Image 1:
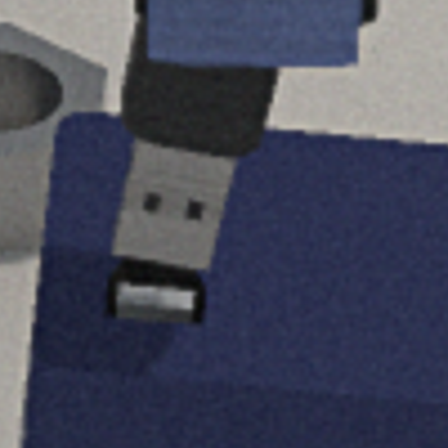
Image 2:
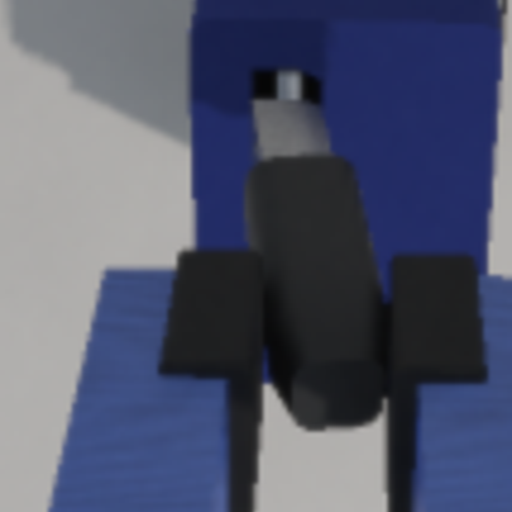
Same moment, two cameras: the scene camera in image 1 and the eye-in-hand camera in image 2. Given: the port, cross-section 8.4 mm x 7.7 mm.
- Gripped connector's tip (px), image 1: (161, 239)
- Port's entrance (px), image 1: (156, 289)
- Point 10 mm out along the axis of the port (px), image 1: (165, 200)
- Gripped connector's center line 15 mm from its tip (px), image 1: (197, 86)
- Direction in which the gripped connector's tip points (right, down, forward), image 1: [-0.18, 0.78, 0.60]
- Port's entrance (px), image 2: (287, 103)
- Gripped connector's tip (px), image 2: (286, 128)
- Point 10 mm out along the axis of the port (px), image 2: (284, 149)
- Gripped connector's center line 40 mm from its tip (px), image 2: (336, 385)
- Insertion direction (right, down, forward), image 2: [0.01, -0.58, 0.82]
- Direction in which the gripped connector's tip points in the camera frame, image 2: [-0.13, -0.66, 0.74]
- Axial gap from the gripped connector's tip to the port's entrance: 5.6 mm
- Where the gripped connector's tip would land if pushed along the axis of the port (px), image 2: (288, 102)
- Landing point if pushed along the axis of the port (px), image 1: (155, 289)
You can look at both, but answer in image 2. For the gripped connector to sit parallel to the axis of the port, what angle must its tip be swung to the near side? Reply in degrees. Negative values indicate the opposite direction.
-6
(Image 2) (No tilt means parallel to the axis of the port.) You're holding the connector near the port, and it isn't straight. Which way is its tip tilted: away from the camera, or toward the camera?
toward
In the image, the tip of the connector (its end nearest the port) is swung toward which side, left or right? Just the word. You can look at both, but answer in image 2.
left
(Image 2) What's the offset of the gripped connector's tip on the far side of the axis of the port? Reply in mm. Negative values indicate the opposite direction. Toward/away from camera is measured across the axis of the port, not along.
0.0
